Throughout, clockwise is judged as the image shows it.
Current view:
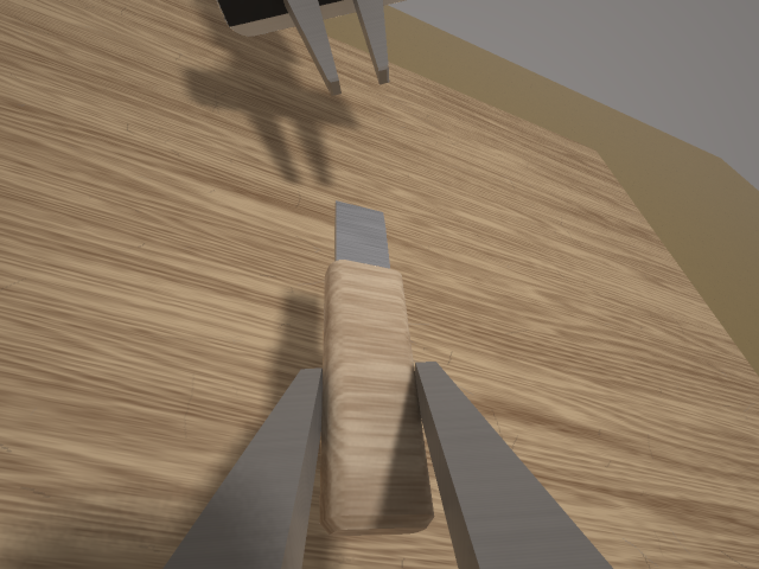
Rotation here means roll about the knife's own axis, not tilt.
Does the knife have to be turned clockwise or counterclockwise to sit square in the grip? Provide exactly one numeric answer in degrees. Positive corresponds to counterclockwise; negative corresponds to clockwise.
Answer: 21

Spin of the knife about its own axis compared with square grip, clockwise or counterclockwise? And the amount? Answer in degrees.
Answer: clockwise, 21°
